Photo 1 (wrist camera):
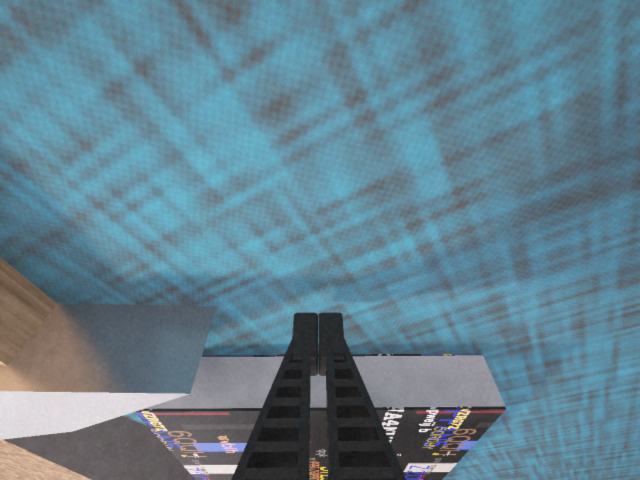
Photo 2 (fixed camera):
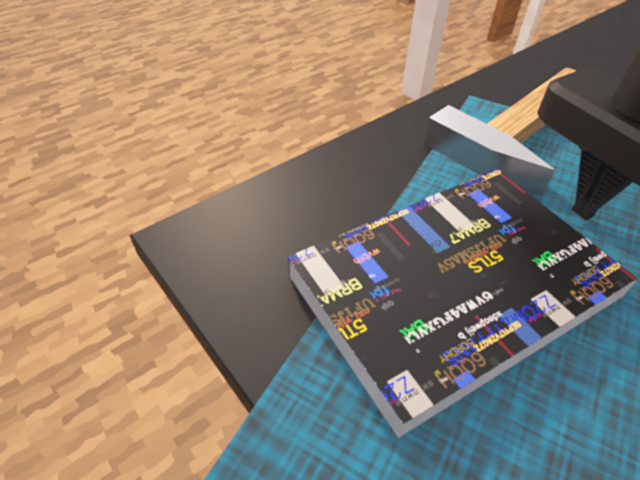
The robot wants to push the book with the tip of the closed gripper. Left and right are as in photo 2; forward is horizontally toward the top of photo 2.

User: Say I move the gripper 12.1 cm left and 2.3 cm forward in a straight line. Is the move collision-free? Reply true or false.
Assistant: false
